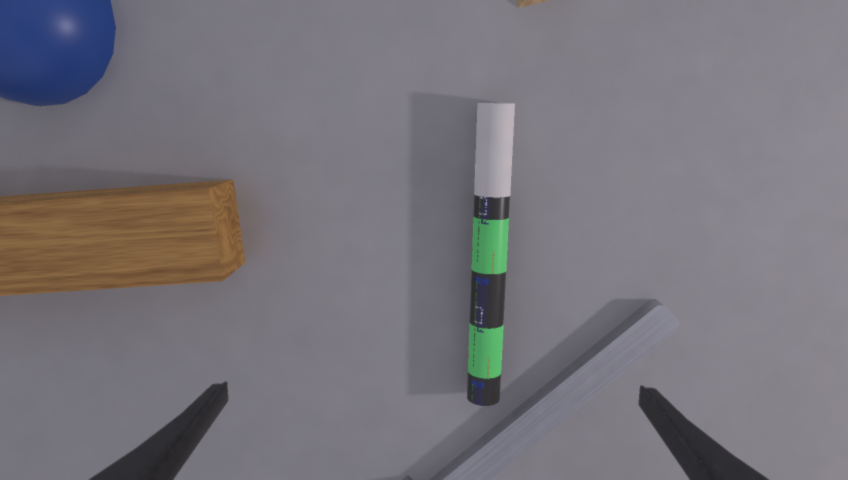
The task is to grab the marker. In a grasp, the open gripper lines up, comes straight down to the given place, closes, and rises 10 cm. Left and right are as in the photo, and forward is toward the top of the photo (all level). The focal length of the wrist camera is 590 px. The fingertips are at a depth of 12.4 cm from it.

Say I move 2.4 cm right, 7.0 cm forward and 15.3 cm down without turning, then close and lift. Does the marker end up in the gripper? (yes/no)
no

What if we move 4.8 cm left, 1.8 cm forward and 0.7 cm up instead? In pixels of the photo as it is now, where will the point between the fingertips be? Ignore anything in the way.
(181, 322)
